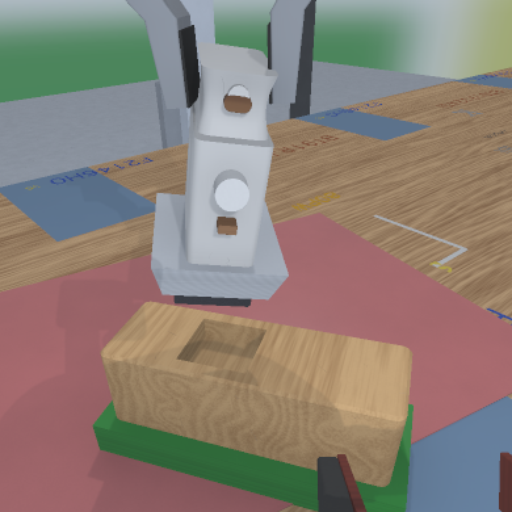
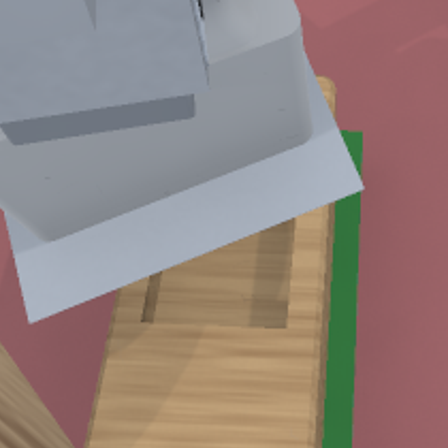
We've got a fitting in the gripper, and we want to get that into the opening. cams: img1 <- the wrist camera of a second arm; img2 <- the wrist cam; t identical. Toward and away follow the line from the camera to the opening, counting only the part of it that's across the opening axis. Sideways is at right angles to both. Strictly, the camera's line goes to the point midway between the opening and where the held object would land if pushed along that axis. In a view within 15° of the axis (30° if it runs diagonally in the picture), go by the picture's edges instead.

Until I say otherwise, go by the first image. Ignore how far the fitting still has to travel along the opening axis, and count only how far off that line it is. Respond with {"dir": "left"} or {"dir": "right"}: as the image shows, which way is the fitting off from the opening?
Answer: {"dir": "left"}
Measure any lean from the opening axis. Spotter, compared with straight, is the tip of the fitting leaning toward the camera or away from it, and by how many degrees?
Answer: Away from the camera, 3°
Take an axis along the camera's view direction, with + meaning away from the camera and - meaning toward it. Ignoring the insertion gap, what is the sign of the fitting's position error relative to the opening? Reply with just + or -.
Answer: -
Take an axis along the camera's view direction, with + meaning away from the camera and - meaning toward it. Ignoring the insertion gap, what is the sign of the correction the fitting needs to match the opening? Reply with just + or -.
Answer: +
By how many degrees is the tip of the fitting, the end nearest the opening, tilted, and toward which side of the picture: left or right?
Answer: 9° to the left
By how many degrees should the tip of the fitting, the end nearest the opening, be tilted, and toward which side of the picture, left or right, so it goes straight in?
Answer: 9° to the right
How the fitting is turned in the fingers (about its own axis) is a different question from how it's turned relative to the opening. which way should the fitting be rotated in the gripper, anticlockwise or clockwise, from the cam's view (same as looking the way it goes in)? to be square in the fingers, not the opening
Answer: clockwise
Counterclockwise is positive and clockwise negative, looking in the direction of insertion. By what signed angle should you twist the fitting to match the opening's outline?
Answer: -25°
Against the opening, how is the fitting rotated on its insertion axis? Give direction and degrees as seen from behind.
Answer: Anticlockwise 25°
